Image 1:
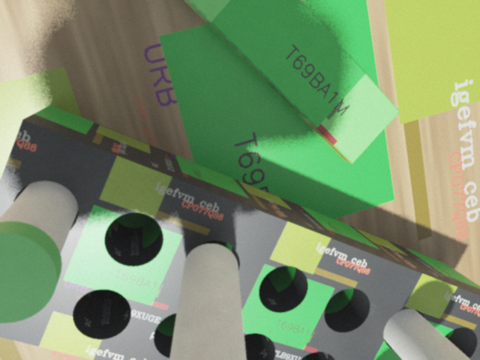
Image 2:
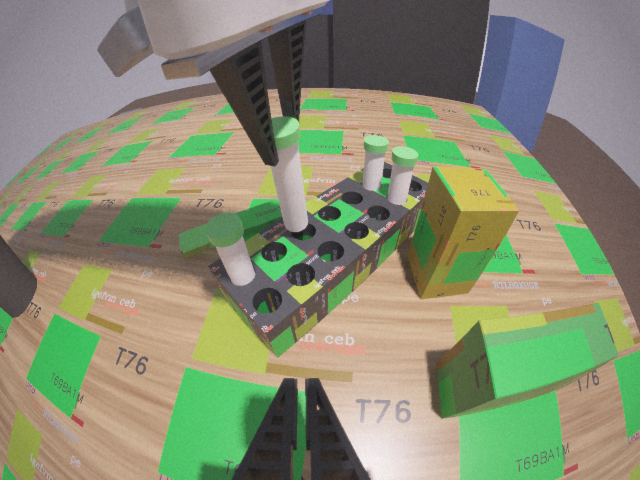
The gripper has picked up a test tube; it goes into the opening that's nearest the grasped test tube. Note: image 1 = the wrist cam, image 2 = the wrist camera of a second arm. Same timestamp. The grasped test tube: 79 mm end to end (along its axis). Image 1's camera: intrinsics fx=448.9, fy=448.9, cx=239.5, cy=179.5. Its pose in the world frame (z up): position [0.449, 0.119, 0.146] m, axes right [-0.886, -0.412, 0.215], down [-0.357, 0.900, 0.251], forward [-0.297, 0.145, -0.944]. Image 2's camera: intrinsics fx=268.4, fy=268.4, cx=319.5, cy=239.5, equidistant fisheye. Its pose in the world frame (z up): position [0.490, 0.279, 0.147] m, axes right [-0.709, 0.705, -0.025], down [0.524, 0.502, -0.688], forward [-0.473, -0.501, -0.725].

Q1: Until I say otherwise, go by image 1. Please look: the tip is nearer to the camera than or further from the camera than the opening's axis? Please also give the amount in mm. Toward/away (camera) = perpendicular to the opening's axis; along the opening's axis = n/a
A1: nearer, 4 mm

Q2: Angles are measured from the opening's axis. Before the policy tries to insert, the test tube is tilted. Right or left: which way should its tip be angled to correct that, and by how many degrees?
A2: Left, 10 degrees

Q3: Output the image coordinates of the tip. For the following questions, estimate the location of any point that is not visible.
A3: (211, 266)

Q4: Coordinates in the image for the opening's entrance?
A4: (213, 266)

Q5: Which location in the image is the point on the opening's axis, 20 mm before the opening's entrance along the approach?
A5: (224, 295)

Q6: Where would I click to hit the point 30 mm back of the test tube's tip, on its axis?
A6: (209, 324)

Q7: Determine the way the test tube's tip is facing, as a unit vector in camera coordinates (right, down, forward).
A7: [-0.05, -0.30, 0.95]

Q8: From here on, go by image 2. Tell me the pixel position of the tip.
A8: (296, 223)

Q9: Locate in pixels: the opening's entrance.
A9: (303, 231)

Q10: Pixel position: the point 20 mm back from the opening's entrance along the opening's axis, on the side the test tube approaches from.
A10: (301, 210)

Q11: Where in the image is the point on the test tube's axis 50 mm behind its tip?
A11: (286, 170)

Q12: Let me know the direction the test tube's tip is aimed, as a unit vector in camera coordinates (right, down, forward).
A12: [0.04, 0.55, 0.83]

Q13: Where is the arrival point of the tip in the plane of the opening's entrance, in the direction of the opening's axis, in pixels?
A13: (297, 231)

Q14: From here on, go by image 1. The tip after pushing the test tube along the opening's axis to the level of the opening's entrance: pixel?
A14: (206, 255)

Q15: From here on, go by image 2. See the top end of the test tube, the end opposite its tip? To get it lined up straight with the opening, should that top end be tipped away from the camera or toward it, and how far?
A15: Away from the camera, 10 degrees.

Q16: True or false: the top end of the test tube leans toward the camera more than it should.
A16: True

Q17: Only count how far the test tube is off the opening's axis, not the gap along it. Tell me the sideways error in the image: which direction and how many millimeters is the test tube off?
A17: Left, 5 mm

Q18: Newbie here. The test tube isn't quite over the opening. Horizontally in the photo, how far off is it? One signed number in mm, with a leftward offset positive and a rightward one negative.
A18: +5 mm
